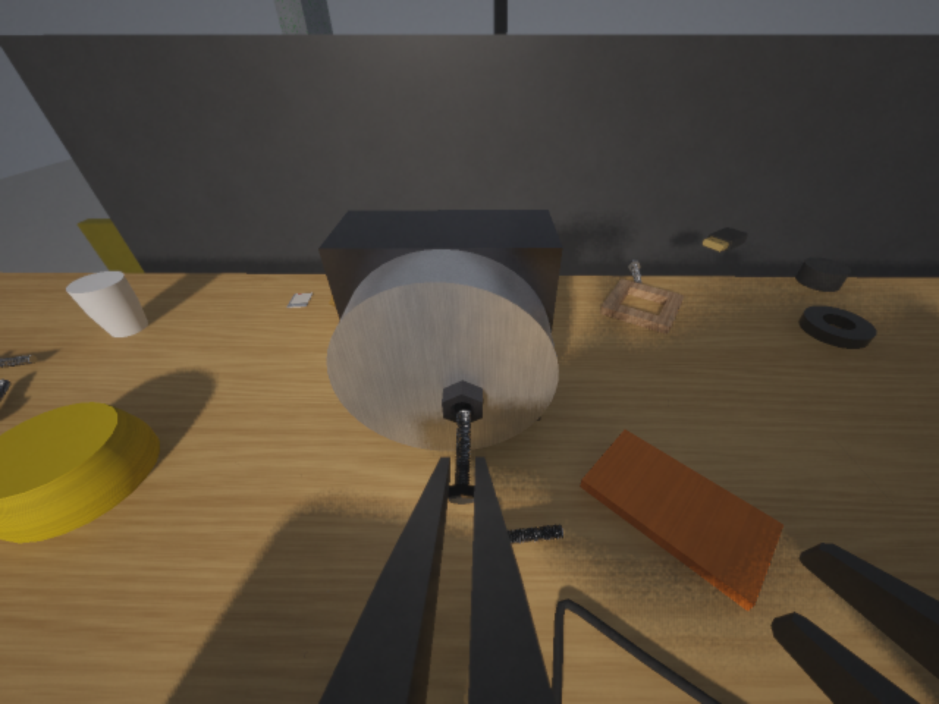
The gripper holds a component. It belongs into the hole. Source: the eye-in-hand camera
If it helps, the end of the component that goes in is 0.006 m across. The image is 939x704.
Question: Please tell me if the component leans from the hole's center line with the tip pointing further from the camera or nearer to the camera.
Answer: Nearer
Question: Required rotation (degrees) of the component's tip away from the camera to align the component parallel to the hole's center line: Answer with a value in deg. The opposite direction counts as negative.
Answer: 13.9
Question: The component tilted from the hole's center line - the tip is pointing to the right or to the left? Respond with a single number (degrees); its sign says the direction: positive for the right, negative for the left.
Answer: -1.2
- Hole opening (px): [462, 410]
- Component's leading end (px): [464, 413]
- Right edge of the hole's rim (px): [471, 410]
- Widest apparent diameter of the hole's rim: 18 px
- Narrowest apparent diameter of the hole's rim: 12 px
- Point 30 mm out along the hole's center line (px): [459, 474]
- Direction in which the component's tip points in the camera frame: [-0.01, -0.80, 0.60]
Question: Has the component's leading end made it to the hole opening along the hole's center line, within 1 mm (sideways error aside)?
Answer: Yes
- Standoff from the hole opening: 0.8 mm
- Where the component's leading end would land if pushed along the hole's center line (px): [464, 411]
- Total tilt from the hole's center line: 13.9 degrees
